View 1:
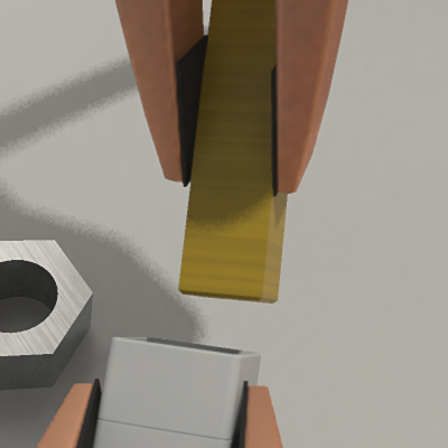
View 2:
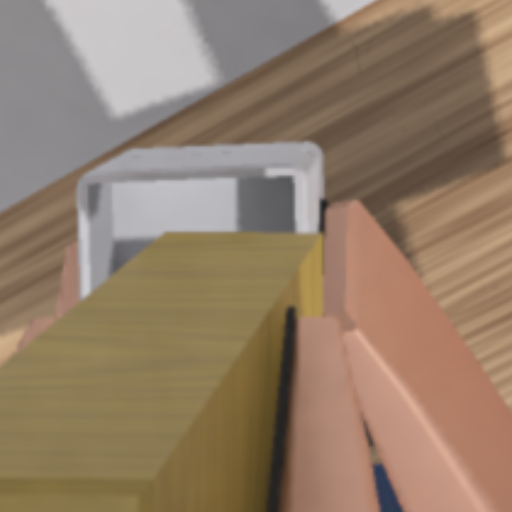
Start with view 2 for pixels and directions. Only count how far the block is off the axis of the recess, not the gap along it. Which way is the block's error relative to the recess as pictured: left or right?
Right
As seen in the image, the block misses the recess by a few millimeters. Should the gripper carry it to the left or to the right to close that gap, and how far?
To the left, 6.4 mm
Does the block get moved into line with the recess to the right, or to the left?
left
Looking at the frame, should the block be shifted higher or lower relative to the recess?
Higher
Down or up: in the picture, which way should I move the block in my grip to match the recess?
up
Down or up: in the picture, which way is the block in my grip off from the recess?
down
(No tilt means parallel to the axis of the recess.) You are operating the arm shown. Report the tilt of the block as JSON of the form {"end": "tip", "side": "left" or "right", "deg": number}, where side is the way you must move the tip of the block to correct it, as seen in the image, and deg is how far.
{"end": "tip", "side": "left", "deg": 2}
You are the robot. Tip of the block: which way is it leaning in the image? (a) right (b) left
a
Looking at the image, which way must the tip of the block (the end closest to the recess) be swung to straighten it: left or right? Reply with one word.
left
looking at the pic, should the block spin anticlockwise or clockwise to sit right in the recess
anticlockwise
